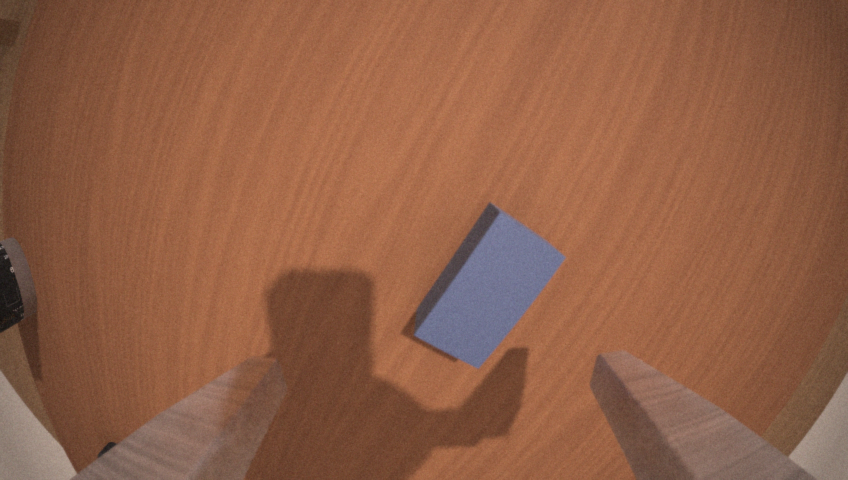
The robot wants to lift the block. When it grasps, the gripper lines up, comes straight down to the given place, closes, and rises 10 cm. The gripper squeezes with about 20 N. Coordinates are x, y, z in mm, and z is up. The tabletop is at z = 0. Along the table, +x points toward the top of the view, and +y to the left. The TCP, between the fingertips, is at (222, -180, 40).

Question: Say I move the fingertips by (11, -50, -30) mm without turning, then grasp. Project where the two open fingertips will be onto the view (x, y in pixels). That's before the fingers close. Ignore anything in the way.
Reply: (473, 295) and (680, 281)

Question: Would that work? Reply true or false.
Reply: false

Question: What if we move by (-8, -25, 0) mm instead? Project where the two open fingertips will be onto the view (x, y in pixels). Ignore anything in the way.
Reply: (380, 407) and (658, 381)
